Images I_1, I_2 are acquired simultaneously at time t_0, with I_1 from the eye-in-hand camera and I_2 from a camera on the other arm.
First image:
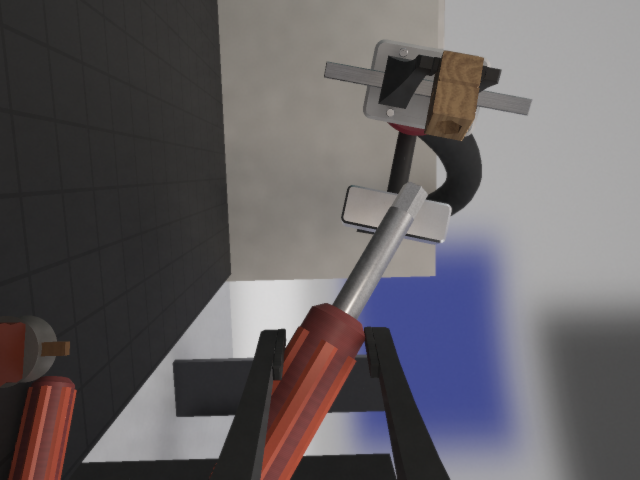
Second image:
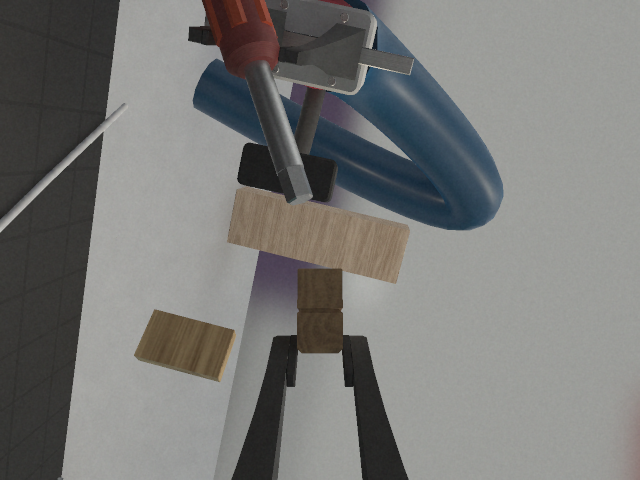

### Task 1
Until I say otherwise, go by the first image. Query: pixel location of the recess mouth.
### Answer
(447, 127)

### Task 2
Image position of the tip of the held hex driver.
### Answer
(416, 188)

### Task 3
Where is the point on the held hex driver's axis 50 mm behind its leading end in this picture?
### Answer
(337, 324)

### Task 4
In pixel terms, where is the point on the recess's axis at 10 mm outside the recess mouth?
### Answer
(443, 155)

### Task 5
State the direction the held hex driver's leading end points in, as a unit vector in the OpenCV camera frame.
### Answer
[0.51, -0.83, 0.20]

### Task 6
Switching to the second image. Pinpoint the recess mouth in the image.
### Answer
(319, 271)

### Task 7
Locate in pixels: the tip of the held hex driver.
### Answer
(300, 200)

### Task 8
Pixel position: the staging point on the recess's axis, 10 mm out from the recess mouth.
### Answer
(319, 239)

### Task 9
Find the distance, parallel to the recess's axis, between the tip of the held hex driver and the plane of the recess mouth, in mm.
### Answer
21 mm

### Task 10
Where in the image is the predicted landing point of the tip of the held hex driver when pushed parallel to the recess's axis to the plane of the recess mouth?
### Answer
(299, 269)

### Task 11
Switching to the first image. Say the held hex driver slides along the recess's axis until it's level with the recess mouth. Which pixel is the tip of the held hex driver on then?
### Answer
(427, 130)

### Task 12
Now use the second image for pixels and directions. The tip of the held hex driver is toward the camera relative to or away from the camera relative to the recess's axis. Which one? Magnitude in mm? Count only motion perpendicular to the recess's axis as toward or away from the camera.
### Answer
Toward, 4 mm

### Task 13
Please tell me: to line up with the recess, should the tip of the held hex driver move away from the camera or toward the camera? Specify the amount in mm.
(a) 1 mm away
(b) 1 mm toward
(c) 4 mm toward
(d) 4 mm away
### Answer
d

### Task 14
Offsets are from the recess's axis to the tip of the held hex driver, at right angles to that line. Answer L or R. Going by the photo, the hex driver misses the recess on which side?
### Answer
L

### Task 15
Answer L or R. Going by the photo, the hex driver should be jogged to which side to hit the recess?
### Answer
R

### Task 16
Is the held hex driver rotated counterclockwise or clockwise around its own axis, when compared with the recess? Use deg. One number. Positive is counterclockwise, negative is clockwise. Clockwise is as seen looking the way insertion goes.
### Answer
-15

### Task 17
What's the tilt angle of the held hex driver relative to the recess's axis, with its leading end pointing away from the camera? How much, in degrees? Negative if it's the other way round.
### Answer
1

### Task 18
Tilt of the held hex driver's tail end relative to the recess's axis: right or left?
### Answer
Left

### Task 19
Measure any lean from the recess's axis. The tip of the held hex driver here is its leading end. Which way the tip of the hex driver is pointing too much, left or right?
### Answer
It points too much to the right.

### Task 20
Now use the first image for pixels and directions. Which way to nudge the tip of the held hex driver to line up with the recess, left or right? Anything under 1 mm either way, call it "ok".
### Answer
Right

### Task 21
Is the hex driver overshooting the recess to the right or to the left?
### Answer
left
